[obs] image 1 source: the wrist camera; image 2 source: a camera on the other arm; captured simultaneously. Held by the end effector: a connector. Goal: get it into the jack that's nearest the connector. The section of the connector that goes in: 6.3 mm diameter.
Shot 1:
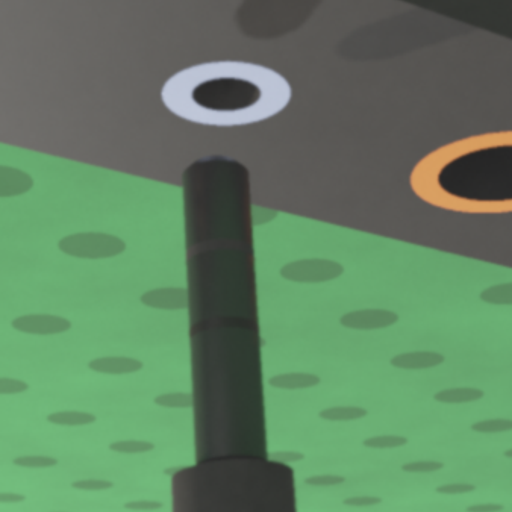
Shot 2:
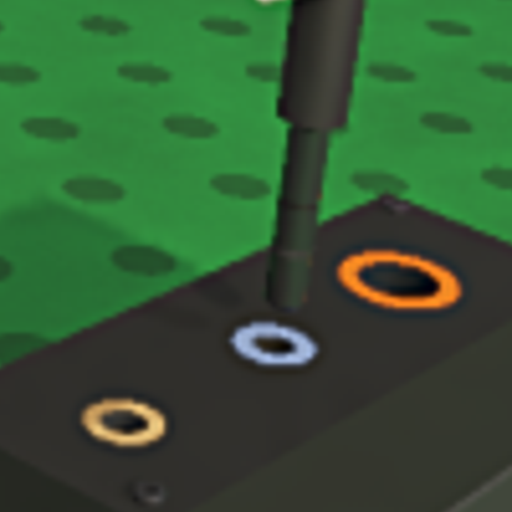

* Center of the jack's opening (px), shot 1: x=226, y=94
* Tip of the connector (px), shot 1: x=214, y=166
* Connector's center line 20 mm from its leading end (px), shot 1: x=226, y=366
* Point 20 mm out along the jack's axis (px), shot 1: x=230, y=287
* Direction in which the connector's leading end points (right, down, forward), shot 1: [-0.06, -0.91, 0.41]
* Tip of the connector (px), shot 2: x=283, y=304
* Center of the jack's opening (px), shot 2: x=273, y=344
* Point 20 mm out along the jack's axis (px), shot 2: x=293, y=225
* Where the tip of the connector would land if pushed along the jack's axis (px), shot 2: x=276, y=349
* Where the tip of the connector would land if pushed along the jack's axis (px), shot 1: x=213, y=97

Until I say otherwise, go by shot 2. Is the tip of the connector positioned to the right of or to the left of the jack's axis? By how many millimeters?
0.5 mm right

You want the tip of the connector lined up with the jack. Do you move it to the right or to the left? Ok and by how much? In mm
0.5 mm left

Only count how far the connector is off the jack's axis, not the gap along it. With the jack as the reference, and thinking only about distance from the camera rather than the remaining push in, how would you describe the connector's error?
Closer to the camera than the target

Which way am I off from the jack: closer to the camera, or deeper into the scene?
Closer to the camera.

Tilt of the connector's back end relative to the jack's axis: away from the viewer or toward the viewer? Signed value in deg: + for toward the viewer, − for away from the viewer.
-2

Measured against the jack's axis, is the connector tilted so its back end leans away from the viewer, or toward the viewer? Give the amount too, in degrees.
2° away
